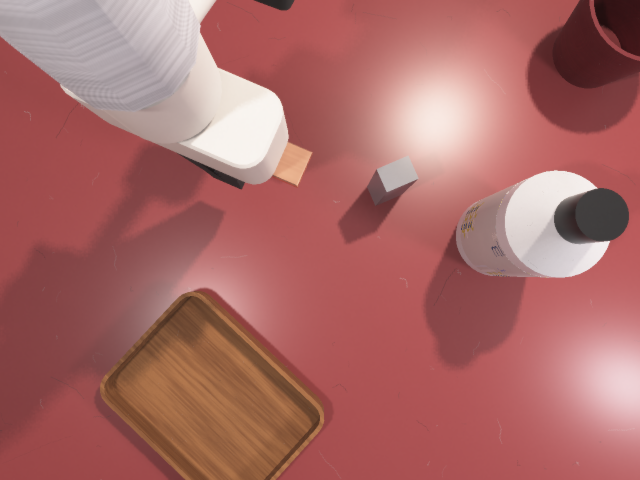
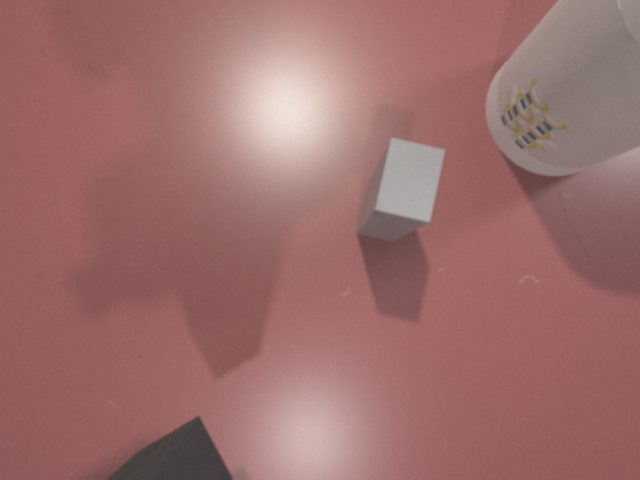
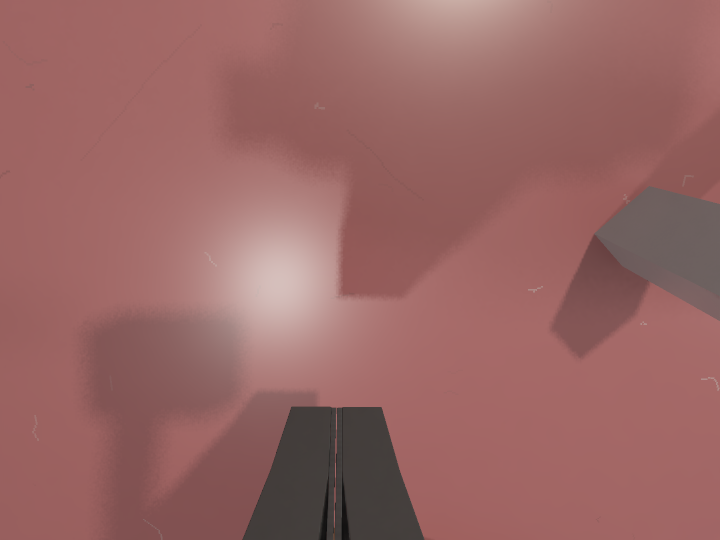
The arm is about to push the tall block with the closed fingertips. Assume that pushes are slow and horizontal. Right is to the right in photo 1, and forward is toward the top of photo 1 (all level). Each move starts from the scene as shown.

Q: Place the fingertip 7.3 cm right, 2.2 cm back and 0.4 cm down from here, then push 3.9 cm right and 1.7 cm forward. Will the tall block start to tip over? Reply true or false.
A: true

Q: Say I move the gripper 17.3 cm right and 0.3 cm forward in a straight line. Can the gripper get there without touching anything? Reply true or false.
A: false
